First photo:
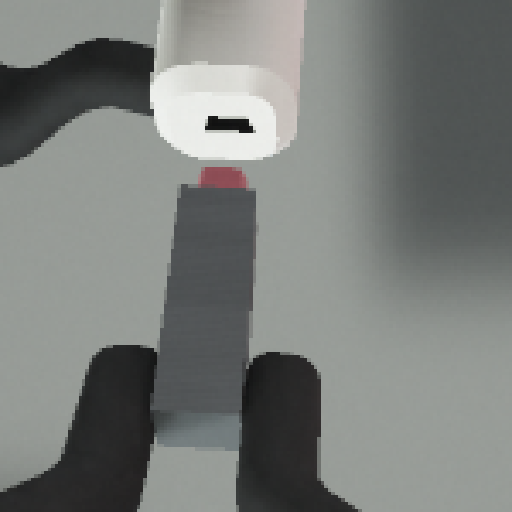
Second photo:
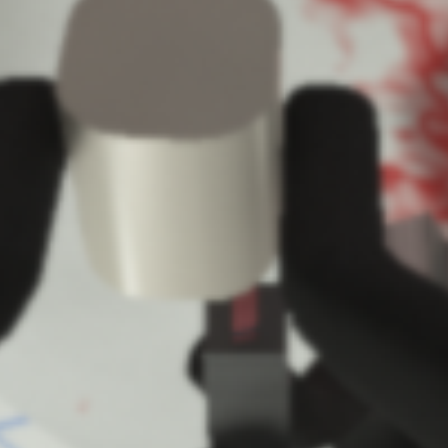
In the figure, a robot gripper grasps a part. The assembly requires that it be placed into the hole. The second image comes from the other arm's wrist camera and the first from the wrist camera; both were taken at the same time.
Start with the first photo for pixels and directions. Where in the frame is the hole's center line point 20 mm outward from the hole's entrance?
(214, 274)

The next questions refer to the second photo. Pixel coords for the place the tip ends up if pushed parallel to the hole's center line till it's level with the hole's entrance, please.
(242, 222)

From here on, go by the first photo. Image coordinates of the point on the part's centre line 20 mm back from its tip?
(207, 336)

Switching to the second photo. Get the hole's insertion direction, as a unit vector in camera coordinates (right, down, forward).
[0.02, -0.62, -0.78]

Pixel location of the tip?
(244, 289)

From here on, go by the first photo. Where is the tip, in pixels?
(223, 173)

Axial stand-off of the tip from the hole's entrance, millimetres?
10 mm

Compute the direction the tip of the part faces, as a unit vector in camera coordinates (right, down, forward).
[0.05, -0.90, 0.44]

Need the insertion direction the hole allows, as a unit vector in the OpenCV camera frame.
[0.05, -0.90, 0.44]

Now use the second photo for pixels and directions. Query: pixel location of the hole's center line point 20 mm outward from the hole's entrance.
(203, 352)

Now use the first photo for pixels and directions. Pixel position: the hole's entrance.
(228, 124)

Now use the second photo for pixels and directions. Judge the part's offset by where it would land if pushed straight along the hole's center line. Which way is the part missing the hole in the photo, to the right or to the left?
It's missing it to the right.

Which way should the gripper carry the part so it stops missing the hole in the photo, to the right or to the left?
It should carry it to the left.

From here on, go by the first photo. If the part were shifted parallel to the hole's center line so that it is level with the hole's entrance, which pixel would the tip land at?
(230, 100)

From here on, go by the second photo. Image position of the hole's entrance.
(193, 225)

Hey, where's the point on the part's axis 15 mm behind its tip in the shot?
(247, 376)

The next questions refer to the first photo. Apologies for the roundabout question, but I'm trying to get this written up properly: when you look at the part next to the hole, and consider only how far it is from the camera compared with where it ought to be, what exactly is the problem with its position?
It's too close to the camera

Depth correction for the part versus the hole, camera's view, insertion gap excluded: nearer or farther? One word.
farther
